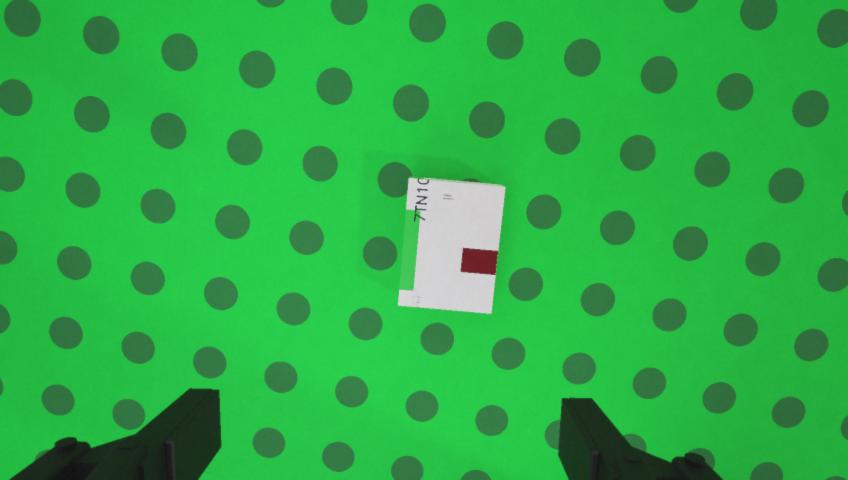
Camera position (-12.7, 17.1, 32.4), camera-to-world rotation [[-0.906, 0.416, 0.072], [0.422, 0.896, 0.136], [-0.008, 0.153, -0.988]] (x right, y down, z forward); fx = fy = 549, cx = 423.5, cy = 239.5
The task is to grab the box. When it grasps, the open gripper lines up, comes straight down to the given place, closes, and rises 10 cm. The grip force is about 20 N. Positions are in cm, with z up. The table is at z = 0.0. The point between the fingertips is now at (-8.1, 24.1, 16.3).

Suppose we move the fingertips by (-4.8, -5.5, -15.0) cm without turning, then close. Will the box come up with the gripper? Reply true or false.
true

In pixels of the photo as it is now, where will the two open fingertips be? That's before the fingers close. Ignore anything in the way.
(349, 176) and (537, 180)

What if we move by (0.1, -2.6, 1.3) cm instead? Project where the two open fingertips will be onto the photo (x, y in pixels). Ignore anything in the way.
(158, 361) and (532, 370)

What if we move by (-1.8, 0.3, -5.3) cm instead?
(312, 345) and (572, 351)

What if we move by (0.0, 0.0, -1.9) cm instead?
(241, 392) and (546, 399)

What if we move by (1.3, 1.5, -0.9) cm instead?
(218, 459) and (534, 467)
